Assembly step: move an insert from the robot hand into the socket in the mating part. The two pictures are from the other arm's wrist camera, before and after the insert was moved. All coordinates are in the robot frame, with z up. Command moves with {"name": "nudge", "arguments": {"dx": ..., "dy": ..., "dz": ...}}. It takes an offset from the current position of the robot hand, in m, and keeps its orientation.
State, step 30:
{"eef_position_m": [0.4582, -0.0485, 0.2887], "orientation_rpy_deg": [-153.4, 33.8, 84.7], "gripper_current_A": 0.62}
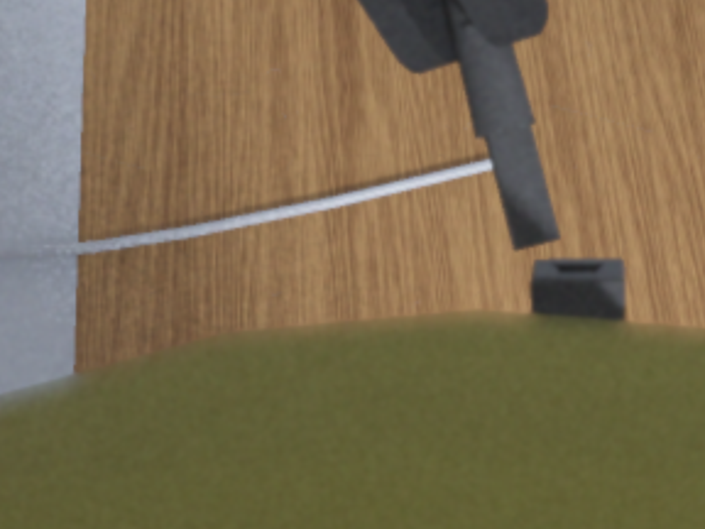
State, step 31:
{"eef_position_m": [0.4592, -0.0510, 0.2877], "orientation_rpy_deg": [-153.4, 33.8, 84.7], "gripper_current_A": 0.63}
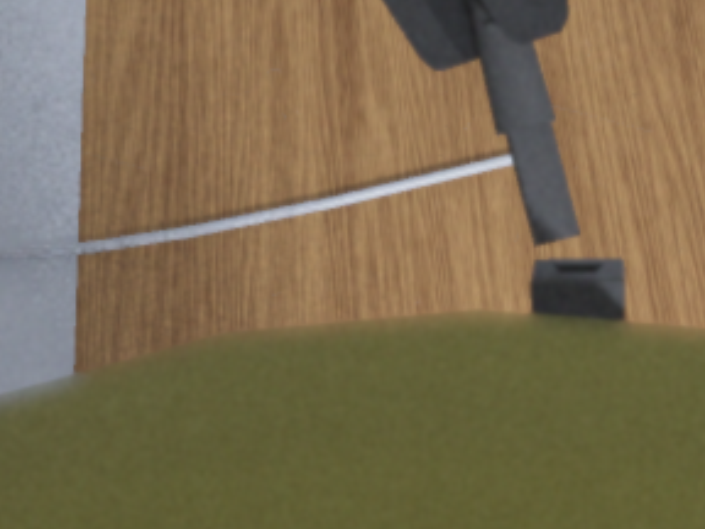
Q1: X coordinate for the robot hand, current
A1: 0.4592

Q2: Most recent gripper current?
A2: 0.63 A
